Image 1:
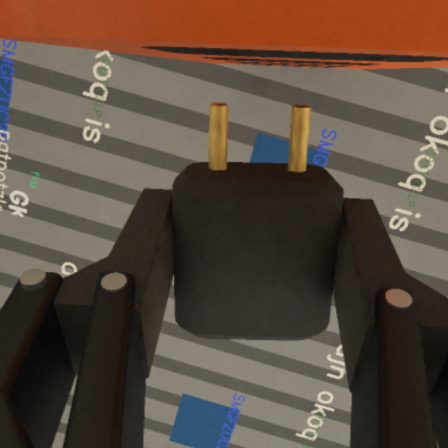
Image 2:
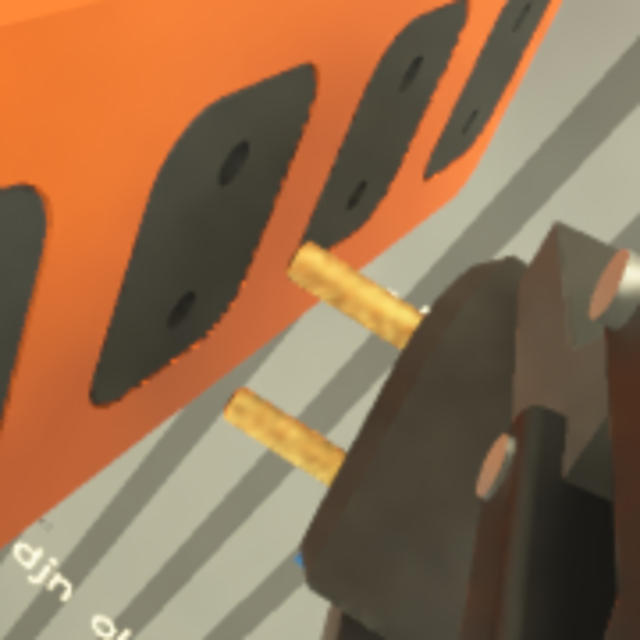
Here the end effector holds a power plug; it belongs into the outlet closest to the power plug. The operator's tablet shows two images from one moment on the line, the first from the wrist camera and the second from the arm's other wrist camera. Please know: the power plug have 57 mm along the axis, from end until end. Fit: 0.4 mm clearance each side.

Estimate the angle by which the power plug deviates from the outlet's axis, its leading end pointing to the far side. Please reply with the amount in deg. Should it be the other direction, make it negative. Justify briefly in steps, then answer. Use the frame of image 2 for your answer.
If it were straight, the power plug would be seen about 75° from end-on
It's seen about 76° from end-on
Its tail end leans 76 - 75 = 1° to the far side, so its leading end points to the near side
So: -1

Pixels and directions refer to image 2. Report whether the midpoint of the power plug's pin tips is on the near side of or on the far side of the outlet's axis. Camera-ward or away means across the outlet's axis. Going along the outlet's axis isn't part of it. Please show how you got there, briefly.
Image 2: leading end at [262, 332], outlet at [206, 240]
Image 1: leading end at [260, 103], outlet at [288, 61]
Let g be the gap along the axis, d the offset away from image 2's camera, and s the offset downward in image 2
s ≈ 4.7 mm
In image 2 it looks 9.9 mm out along the axis: 0.94 g + 0.33 d - 0.01 s = 9.9
In image 1 it looks -5.8 mm across the axis (right is positive): -0.59 d - 0.81 s = -5.8
Solving: g = 9.4 mm, d = 3.4 mm
So: Far side

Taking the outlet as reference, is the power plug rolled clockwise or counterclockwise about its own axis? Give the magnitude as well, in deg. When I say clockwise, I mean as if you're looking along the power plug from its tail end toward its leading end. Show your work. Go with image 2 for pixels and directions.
Across its leading end, its midline runs from [225, 415] to [303, 240]
Matched to the outlet, that would run from [231, 410] to [297, 244]
So it's rolled about 7° clockwise
So: 7° clockwise

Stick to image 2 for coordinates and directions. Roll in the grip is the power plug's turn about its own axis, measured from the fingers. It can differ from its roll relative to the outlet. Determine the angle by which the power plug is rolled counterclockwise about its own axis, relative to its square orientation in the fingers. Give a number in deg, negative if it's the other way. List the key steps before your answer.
Across its leading end, its midline runs from [225, 415] to [303, 240]
Square in the fingers, that would run from [228, 413] to [300, 242]
So it's rolled about 4° clockwise
So: -4

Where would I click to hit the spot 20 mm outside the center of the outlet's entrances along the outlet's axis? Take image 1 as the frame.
[281, 151]

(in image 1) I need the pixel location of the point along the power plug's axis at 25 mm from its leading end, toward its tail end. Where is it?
[255, 207]

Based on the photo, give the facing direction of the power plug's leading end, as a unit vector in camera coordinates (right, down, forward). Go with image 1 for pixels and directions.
[0.02, -0.94, -0.35]

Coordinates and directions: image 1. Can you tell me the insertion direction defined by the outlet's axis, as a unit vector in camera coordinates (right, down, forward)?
[0.04, -0.94, -0.33]

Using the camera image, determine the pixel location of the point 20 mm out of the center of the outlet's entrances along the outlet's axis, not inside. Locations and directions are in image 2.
[364, 347]

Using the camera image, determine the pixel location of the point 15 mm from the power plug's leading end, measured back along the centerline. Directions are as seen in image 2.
[380, 408]

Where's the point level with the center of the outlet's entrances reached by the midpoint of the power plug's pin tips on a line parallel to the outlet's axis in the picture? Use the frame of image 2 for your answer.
[191, 283]

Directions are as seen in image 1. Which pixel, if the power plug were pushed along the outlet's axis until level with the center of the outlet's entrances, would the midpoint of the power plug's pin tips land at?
[262, 60]
